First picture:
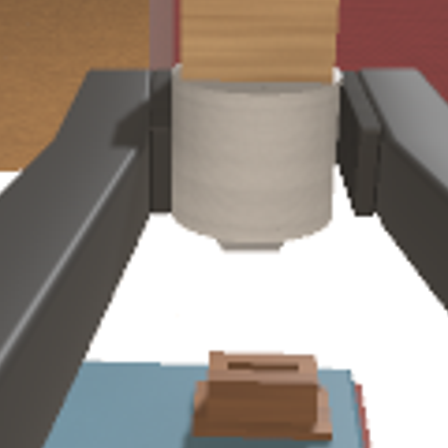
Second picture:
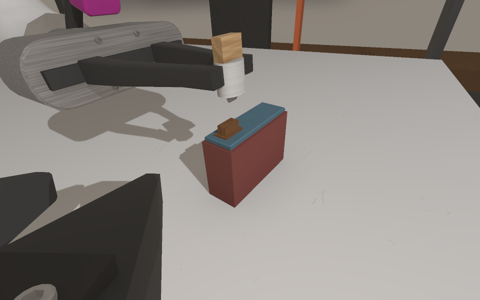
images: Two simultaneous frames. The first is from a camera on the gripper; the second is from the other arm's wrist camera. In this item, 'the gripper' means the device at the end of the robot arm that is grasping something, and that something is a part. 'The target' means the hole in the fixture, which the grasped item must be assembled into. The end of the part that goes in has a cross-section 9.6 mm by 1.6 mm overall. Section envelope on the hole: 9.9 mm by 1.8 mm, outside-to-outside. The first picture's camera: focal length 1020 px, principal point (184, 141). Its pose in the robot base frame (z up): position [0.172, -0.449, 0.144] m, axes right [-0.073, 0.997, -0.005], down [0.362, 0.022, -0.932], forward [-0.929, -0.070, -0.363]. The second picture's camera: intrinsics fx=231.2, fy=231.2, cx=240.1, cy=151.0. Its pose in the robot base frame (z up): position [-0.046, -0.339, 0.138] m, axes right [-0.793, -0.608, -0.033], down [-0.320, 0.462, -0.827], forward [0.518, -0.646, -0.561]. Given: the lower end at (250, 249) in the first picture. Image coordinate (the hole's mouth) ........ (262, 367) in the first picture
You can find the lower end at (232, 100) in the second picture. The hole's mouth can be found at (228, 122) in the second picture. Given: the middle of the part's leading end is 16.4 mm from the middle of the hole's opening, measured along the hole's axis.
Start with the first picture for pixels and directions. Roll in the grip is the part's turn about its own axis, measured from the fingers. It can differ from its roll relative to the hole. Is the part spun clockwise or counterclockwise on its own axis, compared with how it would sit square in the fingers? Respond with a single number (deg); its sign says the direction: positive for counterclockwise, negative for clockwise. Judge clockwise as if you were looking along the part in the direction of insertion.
-2

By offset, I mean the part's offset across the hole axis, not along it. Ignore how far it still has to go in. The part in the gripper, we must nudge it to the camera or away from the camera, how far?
To the camera, 3.4 mm.

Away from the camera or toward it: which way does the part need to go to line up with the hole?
toward
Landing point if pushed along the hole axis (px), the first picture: (248, 352)
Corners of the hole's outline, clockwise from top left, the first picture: (227, 362), (298, 364), (298, 372), (227, 369)
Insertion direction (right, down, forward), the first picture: [0.00, 0.93, 0.36]

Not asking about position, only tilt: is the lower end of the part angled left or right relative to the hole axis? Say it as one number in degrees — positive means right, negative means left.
-1

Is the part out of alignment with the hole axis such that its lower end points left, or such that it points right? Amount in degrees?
Left, 1°

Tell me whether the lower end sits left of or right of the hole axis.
Left

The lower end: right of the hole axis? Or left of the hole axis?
Left
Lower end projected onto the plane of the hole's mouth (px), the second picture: (233, 122)
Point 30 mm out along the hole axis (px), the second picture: (225, 80)
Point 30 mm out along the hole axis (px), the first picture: (268, 168)

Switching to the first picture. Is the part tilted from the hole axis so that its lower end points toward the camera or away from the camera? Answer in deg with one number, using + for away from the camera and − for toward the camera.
2
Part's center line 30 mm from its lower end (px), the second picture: (228, 52)
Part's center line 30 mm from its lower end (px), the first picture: (257, 39)
